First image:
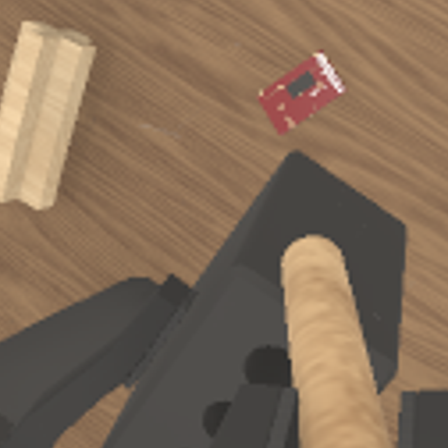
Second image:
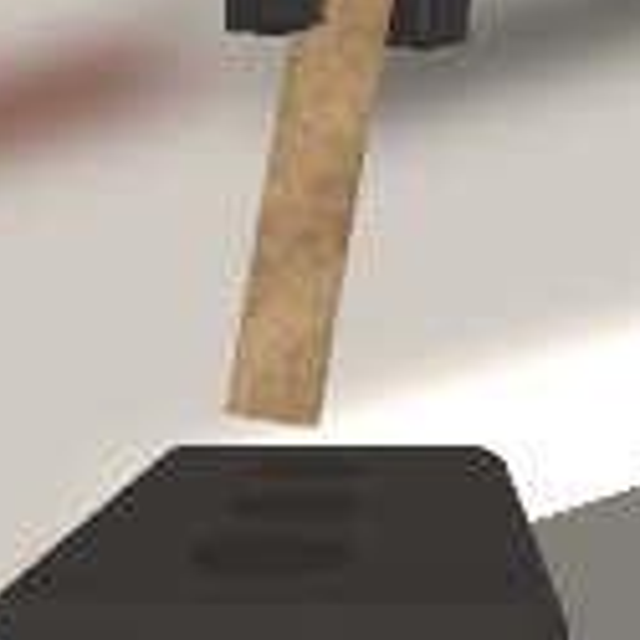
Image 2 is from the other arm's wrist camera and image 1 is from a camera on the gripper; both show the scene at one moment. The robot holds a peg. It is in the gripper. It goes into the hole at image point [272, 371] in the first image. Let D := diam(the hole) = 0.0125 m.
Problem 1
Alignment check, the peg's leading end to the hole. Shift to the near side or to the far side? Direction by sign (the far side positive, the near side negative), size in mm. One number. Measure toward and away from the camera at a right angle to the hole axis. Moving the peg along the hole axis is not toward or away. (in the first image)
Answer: 27

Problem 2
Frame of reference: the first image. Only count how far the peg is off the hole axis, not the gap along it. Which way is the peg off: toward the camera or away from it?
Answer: Toward the camera, 27 mm.

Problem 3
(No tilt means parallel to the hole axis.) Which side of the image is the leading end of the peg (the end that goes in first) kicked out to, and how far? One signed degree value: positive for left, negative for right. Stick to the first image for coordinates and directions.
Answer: 11°

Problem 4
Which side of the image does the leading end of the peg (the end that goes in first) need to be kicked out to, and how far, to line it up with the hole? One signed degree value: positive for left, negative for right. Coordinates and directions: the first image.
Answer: -11°

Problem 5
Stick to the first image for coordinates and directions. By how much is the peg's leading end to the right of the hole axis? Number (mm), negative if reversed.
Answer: 1
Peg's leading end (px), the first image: [312, 264]
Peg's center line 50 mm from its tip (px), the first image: [339, 415]
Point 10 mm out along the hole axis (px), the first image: [264, 398]
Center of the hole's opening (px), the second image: [311, 469]
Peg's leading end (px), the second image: [272, 420]
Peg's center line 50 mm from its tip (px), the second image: [339, 35]
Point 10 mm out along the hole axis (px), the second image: [310, 373]
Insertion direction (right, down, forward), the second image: [0.00, 0.99, 0.14]
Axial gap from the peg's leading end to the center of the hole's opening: 1 mm
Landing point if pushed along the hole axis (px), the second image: [272, 431]
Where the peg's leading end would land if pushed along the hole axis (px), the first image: [313, 261]
